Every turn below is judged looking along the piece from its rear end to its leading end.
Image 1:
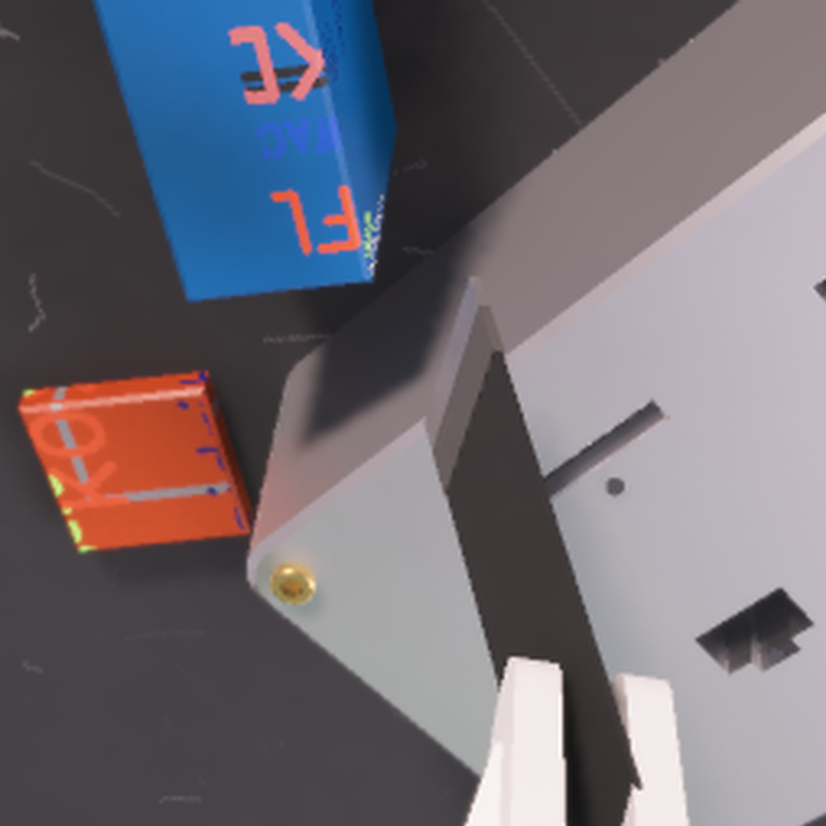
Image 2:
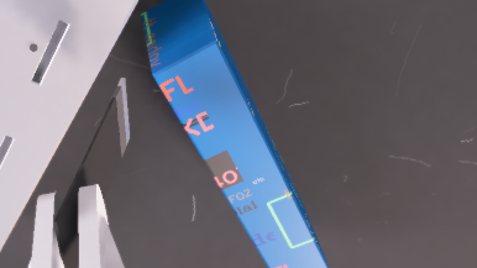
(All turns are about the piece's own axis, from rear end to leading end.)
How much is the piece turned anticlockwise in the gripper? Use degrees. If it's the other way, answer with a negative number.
-6
